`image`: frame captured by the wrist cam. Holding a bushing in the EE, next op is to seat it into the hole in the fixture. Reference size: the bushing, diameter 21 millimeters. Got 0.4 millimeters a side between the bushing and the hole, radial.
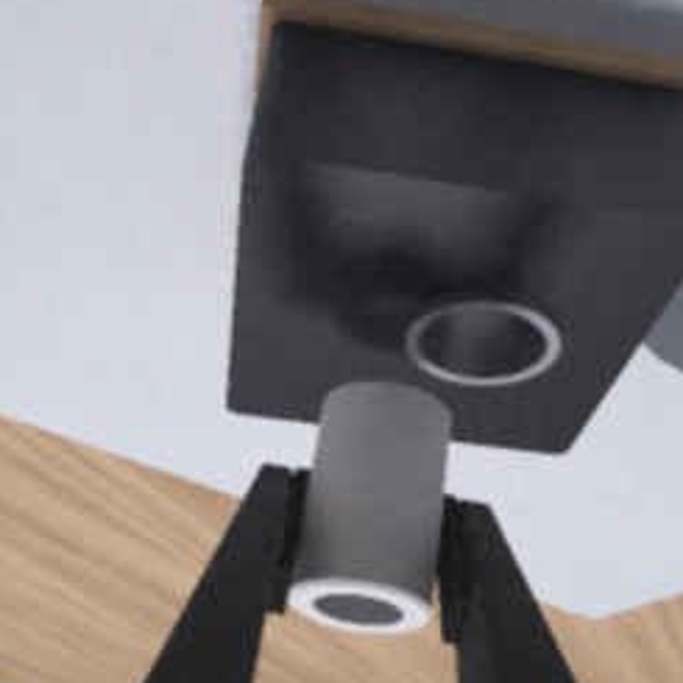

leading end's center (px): (387, 414)
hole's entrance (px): (482, 345)
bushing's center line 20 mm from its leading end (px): (369, 533)
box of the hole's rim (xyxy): [418, 309, 547, 378]
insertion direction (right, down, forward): [0.05, -0.78, 0.63]
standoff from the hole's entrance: 12.8 mm
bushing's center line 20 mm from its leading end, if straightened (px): (378, 533)
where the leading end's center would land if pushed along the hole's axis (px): (392, 347)
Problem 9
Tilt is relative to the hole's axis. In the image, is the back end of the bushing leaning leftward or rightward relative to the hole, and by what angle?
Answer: Leftward, 4°
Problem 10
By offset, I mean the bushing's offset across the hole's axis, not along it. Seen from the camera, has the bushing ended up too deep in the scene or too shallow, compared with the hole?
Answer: Too deep
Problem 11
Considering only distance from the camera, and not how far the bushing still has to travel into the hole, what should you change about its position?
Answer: Move it closer to the camera
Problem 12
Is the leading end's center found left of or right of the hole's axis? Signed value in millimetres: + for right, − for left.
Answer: -15.3
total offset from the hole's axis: 15.4 mm
